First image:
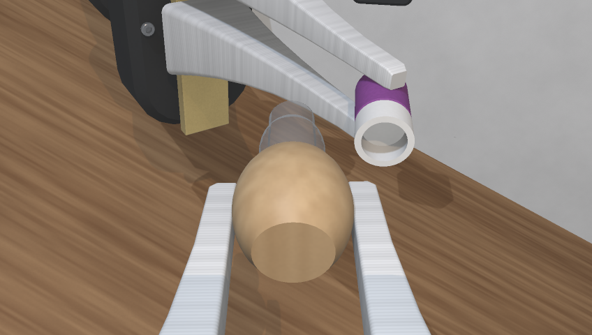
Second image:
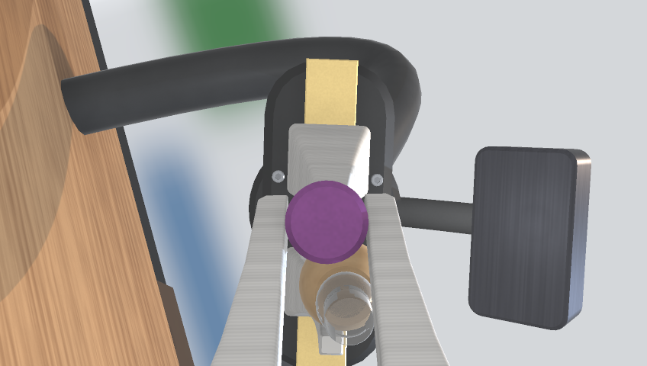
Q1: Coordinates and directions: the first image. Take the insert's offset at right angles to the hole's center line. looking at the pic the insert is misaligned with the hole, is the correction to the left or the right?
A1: to the right
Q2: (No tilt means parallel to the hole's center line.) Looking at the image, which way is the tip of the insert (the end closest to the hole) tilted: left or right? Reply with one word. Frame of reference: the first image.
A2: left
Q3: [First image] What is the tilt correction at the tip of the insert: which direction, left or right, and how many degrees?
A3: Right, 6°
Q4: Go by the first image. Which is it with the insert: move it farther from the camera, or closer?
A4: Move it farther from the camera, 5.0 mm.
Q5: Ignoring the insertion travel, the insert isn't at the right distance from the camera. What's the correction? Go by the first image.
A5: Move it farther from the camera.
